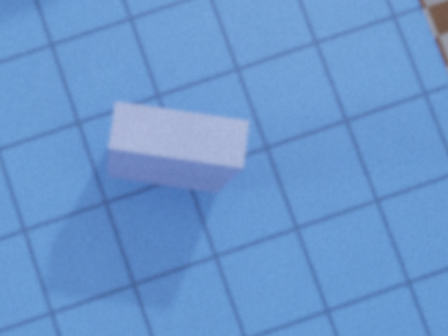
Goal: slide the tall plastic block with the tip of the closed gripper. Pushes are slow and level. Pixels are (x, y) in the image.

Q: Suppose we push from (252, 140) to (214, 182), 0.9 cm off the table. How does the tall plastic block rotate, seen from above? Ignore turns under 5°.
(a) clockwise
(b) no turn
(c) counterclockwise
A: a
